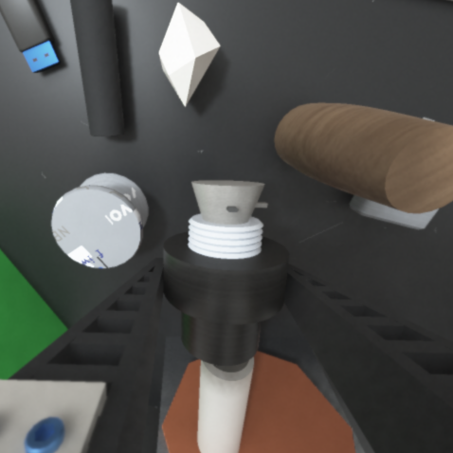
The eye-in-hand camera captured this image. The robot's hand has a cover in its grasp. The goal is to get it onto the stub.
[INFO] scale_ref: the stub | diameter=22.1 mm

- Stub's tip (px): x=227, y=351
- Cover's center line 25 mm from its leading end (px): x=221, y=281
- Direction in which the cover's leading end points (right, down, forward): [-0.02, 0.98, 0.21]
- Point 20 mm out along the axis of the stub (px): x=231, y=316
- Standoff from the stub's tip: 6.9 mm
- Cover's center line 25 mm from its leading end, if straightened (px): x=222, y=289
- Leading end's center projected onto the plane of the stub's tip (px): x=217, y=348
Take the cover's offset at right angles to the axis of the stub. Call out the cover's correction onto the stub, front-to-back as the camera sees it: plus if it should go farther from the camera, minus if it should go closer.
-0.8 mm
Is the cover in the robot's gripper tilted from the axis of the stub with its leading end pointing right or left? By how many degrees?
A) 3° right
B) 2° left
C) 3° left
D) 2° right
D
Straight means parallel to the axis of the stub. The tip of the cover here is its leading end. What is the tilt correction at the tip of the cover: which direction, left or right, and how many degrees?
Left, 2°
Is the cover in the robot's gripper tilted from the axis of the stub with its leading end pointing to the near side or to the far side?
Near side
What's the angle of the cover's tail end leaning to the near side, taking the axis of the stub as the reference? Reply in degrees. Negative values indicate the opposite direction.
-13
